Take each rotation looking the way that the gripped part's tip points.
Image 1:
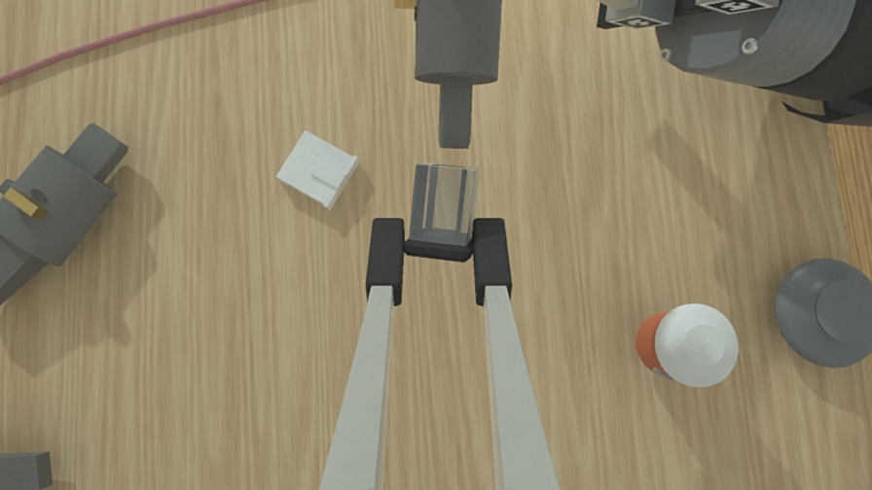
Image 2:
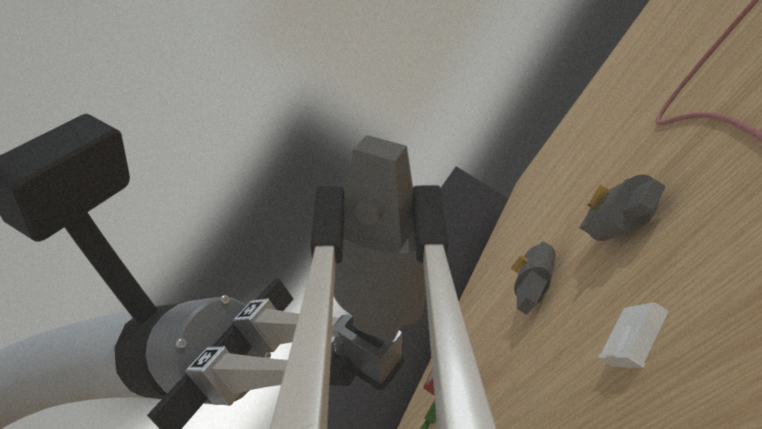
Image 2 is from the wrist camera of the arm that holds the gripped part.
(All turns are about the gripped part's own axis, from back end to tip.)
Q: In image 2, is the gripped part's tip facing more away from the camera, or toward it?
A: Away

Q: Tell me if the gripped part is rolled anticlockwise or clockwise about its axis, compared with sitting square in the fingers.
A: Clockwise
